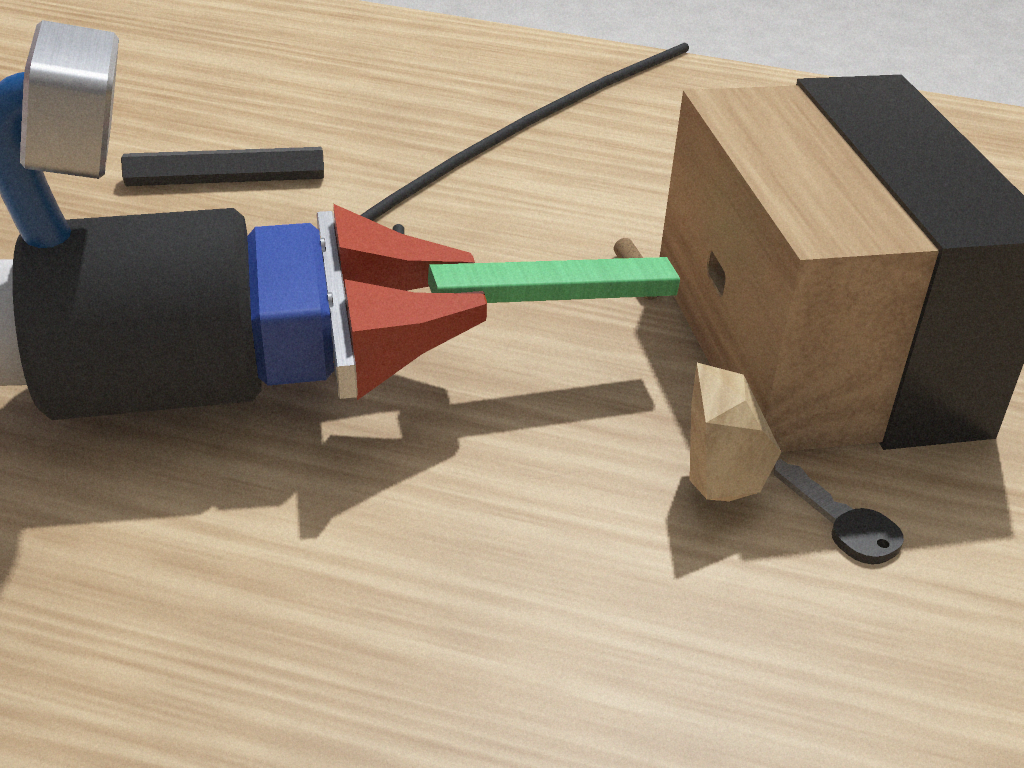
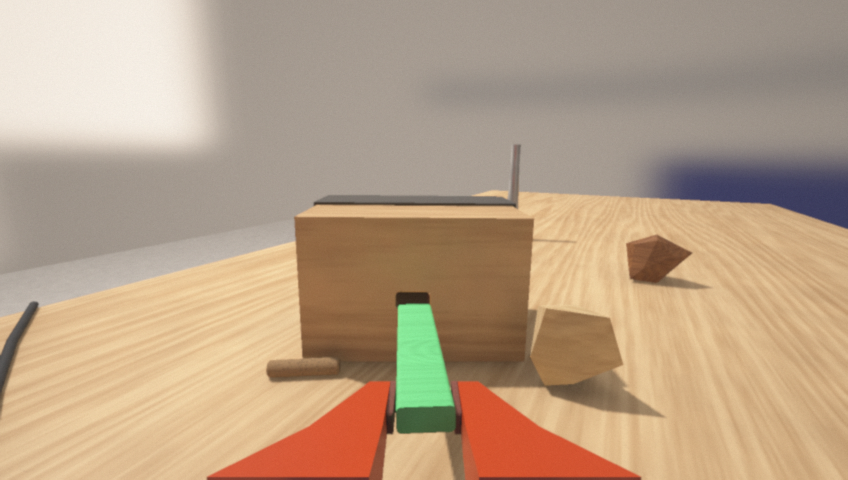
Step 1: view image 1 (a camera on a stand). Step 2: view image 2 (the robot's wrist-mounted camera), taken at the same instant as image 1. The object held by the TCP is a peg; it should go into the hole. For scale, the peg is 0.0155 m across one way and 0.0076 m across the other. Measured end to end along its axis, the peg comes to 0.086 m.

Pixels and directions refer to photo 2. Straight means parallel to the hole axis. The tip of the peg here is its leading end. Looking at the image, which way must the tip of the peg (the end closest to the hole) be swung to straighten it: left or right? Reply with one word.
right
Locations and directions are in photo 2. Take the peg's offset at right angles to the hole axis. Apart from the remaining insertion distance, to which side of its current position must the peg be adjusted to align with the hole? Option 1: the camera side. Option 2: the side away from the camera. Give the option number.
2
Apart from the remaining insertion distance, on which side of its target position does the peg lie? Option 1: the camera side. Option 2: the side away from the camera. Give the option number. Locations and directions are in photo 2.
1
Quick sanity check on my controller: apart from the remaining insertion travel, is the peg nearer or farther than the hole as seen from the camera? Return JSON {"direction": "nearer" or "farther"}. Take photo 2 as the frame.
{"direction": "nearer"}
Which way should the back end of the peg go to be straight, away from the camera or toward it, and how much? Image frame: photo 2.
Away from the camera, 4 degrees.
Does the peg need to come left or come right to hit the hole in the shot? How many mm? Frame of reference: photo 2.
Left, 1 mm
